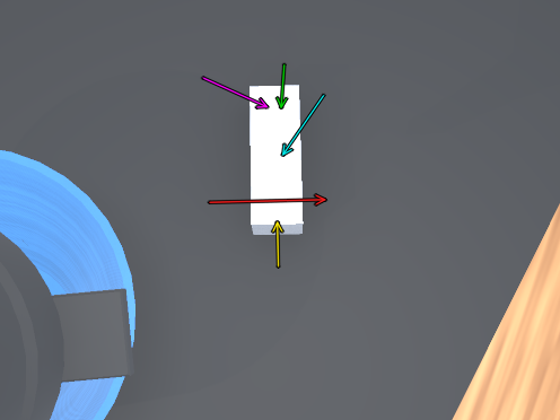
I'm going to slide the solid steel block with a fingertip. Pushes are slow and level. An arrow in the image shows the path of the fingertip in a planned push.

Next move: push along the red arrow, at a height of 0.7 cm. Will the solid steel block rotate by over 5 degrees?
Yes.
